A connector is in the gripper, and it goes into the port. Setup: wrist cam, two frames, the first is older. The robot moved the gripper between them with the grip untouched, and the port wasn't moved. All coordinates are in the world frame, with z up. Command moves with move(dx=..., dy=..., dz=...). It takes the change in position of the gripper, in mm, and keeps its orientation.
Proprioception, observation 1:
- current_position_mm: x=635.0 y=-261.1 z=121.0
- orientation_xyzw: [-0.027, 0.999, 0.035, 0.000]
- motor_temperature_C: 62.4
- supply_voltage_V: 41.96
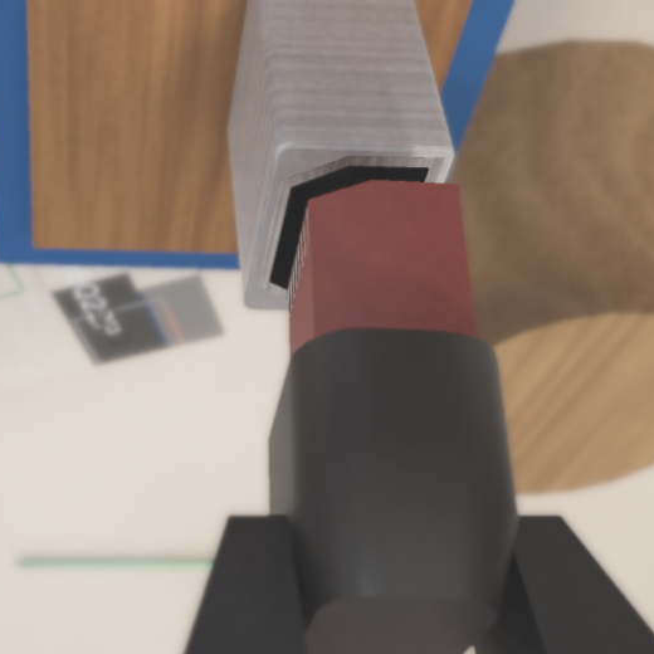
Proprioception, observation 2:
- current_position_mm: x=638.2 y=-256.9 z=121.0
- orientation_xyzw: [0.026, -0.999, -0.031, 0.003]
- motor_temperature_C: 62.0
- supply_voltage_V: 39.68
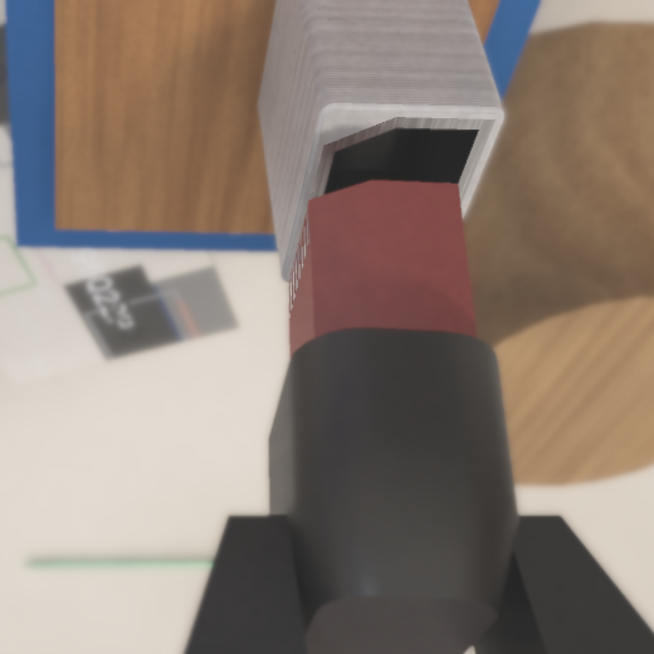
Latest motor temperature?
62.0 C
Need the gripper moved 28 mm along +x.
move(dx=28.0, dy=0.0, dz=0.0)
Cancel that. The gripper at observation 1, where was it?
x=635.0 y=-261.1 z=121.0
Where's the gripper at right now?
x=638.2 y=-256.9 z=121.0
